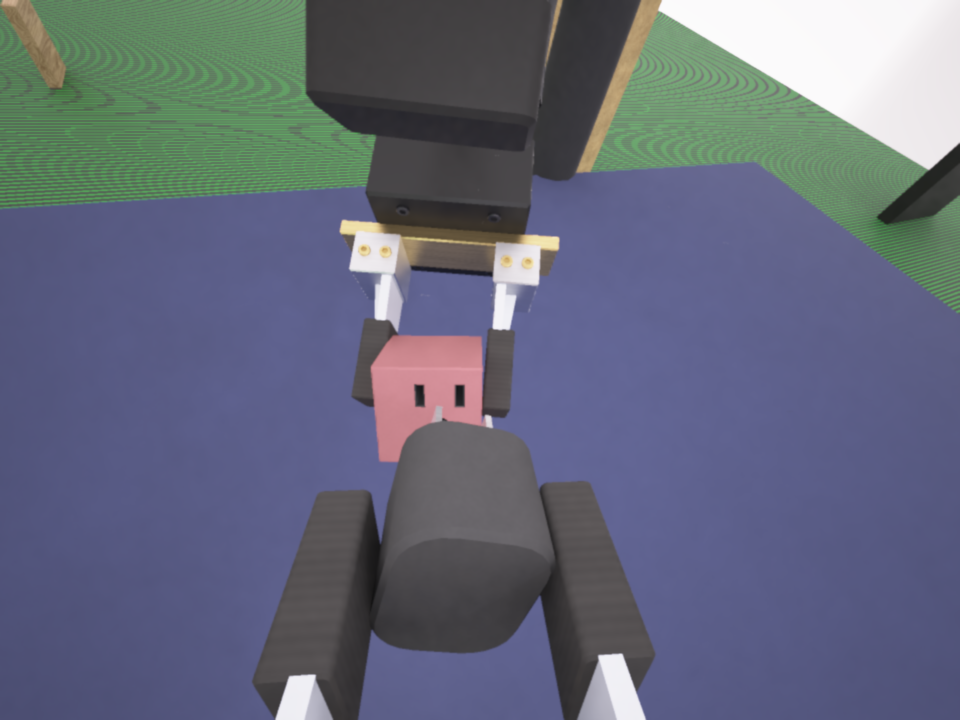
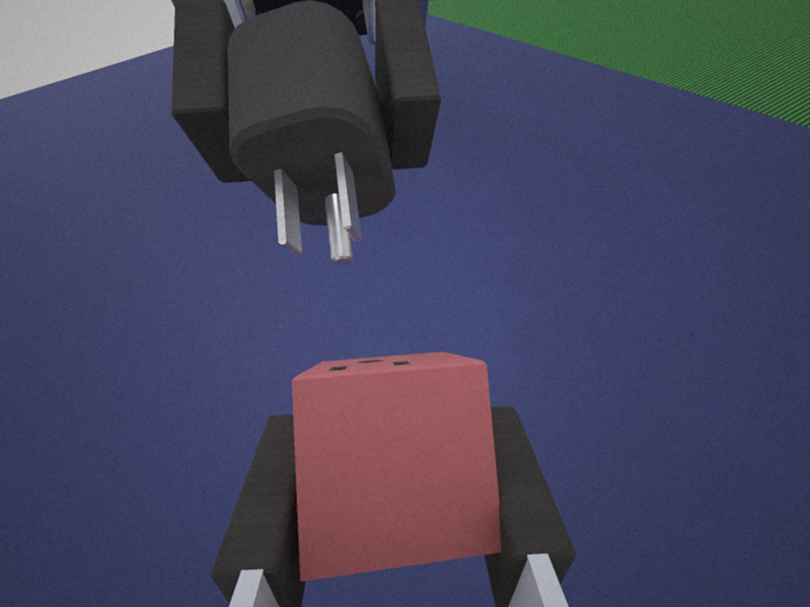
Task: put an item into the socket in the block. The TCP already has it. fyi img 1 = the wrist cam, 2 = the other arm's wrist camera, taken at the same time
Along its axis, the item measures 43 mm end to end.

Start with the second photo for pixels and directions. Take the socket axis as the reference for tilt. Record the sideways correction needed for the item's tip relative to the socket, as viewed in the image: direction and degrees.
Left, 3°
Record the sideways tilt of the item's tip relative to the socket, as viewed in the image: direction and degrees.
Right, 3°
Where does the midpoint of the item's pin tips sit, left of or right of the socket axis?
left
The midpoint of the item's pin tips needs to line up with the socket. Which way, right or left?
right
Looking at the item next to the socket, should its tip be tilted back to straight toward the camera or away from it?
Its tip should be tilted back away from the camera.
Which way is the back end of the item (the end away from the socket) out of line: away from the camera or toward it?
Away from the camera
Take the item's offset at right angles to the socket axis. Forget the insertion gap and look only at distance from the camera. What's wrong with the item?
Too close to the camera.
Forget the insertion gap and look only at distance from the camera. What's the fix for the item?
Move it away from the camera.
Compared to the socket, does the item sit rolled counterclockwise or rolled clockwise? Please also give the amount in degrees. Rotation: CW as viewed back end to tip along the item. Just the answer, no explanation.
clockwise, 16°
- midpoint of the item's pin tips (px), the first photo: (455, 434)
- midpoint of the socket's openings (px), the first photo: (440, 410)
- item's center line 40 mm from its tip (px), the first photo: (458, 587)
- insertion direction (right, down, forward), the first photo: [0.00, -0.36, 0.93]
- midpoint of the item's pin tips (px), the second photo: (332, 252)
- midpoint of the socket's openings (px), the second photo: (370, 363)
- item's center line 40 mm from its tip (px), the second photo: (315, 97)
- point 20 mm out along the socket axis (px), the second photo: (364, 273)
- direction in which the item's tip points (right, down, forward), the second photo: [0.15, 0.95, -0.26]
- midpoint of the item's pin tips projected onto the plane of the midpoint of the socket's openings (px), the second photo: (338, 368)
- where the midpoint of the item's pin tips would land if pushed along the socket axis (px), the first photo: (459, 394)
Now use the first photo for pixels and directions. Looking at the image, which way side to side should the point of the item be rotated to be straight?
Right
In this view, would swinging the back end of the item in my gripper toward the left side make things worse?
No
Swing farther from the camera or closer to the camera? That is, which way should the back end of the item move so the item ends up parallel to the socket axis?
closer
